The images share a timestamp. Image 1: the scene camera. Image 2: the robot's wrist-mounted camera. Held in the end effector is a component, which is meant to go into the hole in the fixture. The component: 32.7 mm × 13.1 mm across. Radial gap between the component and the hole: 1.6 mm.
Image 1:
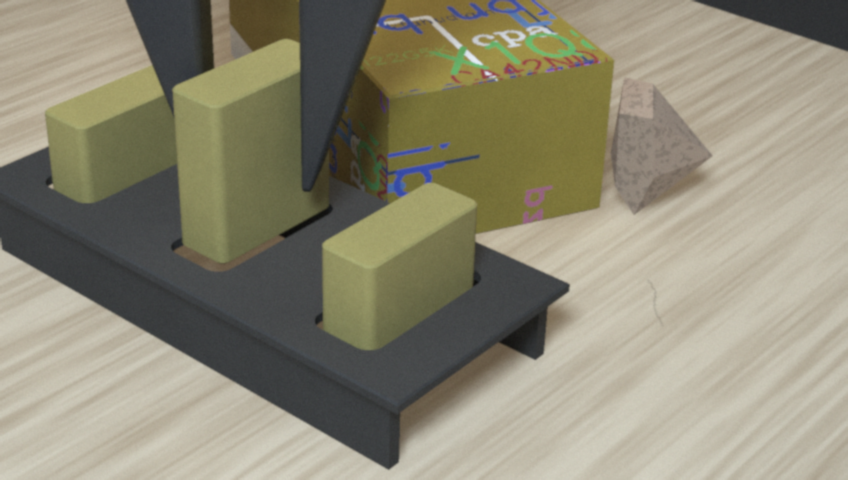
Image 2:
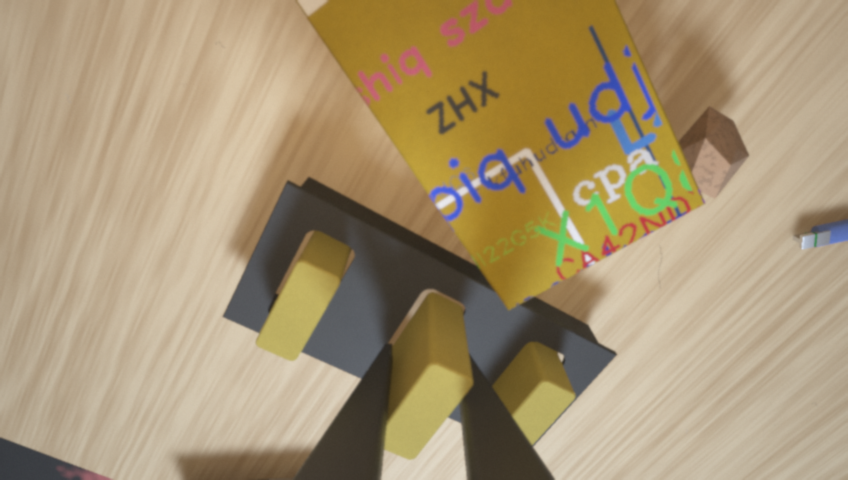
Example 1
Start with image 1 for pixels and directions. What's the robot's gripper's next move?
It's lined up and straight, so push it straight in.

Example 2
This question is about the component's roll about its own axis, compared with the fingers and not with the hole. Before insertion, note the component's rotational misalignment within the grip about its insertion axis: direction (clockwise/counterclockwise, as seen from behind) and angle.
Clockwise, 30°

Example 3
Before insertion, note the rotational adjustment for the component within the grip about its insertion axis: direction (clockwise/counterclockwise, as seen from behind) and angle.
Counterclockwise, 30°
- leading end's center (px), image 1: (257, 224)
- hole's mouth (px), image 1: (253, 227)
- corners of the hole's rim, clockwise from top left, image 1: (163, 246), (285, 183), (340, 208), (218, 275)
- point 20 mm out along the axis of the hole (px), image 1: (250, 142)
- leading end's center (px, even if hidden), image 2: (422, 335)
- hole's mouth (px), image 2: (420, 336)
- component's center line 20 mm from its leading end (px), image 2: (422, 375)
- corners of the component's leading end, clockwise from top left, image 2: (430, 290), (463, 307), (414, 375), (383, 361)
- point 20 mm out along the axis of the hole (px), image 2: (420, 377)
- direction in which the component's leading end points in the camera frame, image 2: [0.00, -0.40, 0.92]
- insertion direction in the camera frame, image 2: [0.00, -0.40, 0.92]
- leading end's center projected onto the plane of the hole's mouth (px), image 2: (422, 334)
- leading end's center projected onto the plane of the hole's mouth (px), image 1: (257, 225)
